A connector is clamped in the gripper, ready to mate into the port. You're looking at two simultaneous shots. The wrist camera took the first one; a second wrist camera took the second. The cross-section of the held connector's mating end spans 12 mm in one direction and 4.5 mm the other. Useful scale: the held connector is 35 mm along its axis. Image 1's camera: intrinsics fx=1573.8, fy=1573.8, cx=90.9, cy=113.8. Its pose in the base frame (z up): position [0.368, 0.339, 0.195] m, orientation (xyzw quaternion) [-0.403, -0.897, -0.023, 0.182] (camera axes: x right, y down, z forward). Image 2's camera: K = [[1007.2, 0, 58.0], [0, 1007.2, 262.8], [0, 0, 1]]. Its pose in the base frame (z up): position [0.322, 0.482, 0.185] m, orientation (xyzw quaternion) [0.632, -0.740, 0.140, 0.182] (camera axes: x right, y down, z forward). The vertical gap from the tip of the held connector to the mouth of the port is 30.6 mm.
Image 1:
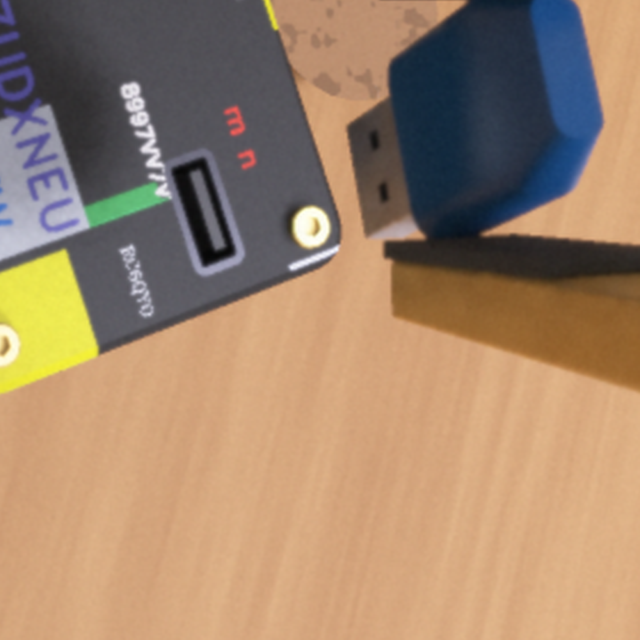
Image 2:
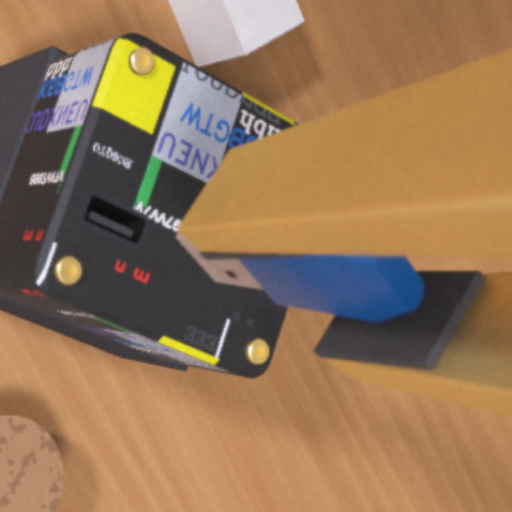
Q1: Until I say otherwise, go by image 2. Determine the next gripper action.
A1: Swing the connector's rear end 5 degrees toward the top of the picture and 11 degrees to the near side, pivoting on its tip. Roll it 16 degrees counterclockwise, as seen from its rear end. Move the connector 0.0050 m toward the top of the picture and 0.0021 m to the far side. Then push it straight in.
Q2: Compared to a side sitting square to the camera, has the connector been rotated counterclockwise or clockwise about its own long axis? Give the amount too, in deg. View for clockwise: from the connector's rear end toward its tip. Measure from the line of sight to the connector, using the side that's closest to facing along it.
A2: clockwise, 32 degrees
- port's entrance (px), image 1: x=203, y=211
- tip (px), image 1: x=374, y=181
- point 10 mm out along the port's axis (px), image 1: x=240, y=207
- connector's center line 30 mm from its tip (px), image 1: x=532, y=85
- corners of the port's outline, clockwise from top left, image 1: x=169, y=168, x=205, y=155, x=238, y=255, x=202, y=268
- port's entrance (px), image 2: x=115, y=219
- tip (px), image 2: x=202, y=248
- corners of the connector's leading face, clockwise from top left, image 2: x=188, y=213, x=228, y=259, x=215, y=282, x=174, y=236
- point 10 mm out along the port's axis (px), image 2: x=143, y=219
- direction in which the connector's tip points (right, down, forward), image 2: [-0.61, -0.10, 0.79]
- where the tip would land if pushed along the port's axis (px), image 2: x=105, y=247
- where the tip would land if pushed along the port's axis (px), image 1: x=242, y=198
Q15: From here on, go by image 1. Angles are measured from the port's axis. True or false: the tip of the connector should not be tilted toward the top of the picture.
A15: False
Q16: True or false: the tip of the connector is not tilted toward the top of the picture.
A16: True
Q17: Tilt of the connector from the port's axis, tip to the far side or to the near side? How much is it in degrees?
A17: far side, 2 degrees
